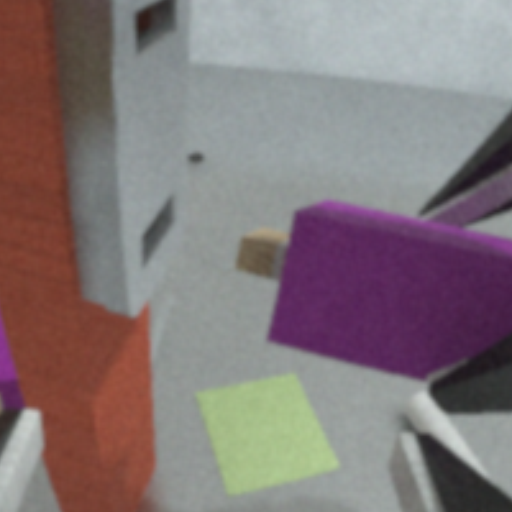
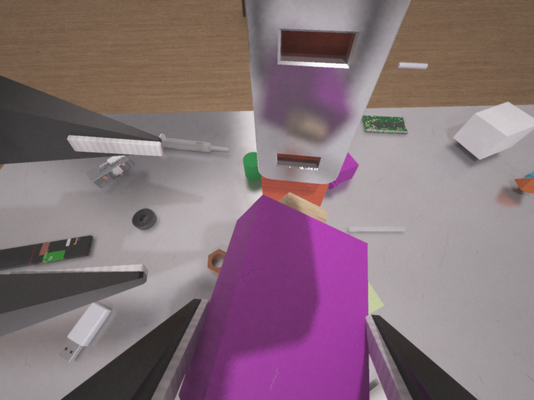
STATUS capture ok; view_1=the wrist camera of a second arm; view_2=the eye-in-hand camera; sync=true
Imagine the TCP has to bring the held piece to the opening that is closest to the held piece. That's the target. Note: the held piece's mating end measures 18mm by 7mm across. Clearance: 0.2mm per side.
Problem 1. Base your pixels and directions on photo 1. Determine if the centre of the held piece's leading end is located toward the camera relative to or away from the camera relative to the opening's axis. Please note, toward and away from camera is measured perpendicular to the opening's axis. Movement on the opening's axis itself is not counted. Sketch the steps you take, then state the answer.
Photo 1: leading end at (249, 247), opening at (159, 227)
Photo 2: leading end at (303, 204), opening at (298, 162)
Let g be the gap along the axis, d the offset away from photo 1's camera, and s the offset downward in photo 1
s ≈ 0.1 mm
In photo 1 it looks 19.6 mm out along the axis: 0.95 g + 0.31 d = 19.6
In photo 2 it looks 3.4 mm across the axis (right is positive): 0.76 d - 0.65 s = 3.4
Solving: g = 19.1 mm, d = 4.6 mm
Answer: Away
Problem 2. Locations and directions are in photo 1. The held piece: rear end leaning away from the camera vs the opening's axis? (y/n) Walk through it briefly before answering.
Leading end at (249, 247)
50 mm back along its center line: (478, 300)
If it were straight, that would be at (476, 291)
The difference has a component of 5.3 px toward the camera
At about 1.18 px/mm, that's 5.3 / 1.18 = 4.5 mm
Its rear end leans asin(4.5 / 50) = 5° that way, so its leading end points away from the camera
Answer: No
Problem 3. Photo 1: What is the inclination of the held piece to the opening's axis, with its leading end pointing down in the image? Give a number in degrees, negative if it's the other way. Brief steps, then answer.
Leading end at (249, 247)
50 mm back along its center line: (478, 300)
If it were straight, that would be at (476, 291)
The difference has a component of 8.7 px down in the image
At about 4.87 px/mm, that's 8.7 / 4.87 = 1.8 mm
Its rear end leans asin(1.8 / 50) = 2° that way, so its leading end points up in the image
Answer: -2
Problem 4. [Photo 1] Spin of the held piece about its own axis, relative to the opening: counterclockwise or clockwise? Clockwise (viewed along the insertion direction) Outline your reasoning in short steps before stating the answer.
Across its leading end, its midline runs from (246, 262) to (252, 232)
Matched to the opening, that would run from (248, 259) to (250, 234)
So it's rolled about 27° clockwise
Answer: Clockwise
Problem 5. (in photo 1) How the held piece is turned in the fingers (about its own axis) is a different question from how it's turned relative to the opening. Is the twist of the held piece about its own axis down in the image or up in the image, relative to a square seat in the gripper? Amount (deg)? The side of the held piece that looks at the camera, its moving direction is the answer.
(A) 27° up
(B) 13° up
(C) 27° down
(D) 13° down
A
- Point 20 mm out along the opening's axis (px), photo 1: (250, 247)
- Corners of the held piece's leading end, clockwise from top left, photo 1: (241, 236), (262, 228), (256, 256), (234, 268)
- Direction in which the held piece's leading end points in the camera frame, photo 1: [-0.90, -0.20, 0.38]
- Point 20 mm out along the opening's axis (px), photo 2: (294, 201)
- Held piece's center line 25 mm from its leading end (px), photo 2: (293, 266)
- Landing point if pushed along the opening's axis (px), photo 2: (305, 167)
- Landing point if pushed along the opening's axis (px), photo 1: (165, 229)
